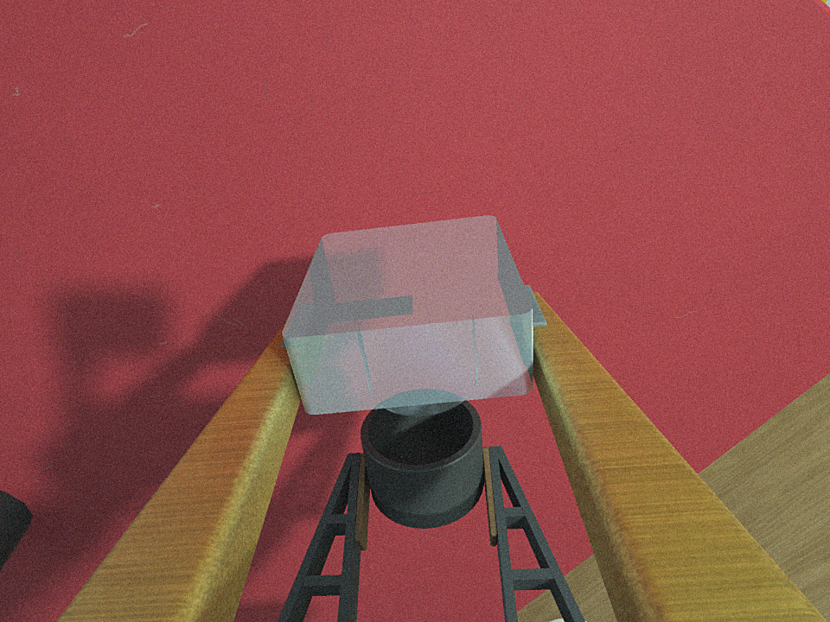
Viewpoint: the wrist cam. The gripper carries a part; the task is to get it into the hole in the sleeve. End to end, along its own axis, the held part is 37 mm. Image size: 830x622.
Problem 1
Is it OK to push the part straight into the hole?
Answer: No. Shift the part 2.3 mm left. Then push it straight in.
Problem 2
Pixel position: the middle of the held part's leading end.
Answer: (423, 380)
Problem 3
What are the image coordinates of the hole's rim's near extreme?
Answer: (424, 464)
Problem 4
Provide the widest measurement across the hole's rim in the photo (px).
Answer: 105 px
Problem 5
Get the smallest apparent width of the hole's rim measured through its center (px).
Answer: 71 px
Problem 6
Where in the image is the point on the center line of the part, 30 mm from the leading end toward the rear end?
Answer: (410, 288)
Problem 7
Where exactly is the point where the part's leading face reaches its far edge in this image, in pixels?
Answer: (419, 351)
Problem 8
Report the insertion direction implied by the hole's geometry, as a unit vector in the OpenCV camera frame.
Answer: [0.10, 0.87, 0.48]
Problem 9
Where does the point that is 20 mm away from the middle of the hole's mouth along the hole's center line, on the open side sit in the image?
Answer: (414, 371)
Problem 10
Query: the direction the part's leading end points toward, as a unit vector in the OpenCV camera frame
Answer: [0.12, 0.86, 0.50]
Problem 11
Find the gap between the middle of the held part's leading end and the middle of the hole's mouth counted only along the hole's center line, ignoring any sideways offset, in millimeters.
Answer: 16.7 mm
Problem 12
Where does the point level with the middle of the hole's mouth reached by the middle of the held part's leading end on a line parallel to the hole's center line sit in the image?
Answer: (428, 425)
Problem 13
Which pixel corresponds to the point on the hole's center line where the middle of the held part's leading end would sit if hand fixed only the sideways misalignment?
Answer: (415, 380)
